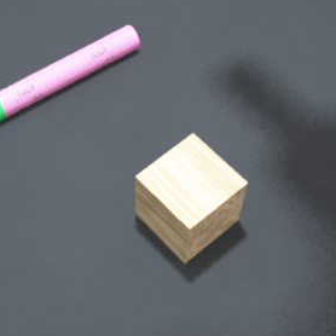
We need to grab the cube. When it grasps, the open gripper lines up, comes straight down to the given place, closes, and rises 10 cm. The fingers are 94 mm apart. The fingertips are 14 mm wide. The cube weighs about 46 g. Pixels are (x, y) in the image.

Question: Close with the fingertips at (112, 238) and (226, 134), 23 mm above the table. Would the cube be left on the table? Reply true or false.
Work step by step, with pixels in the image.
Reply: Way in: clear.
The fingers overlap it by 20 mm from their tips.
Width at the pads: 42 mm
Once gripped, the pads press on it head-on.
Weight: about 46 g
Center of mass: (189, 199), 14 mm horizontally from the middle of where it's gripped
The pads can hold that.
Answer: false
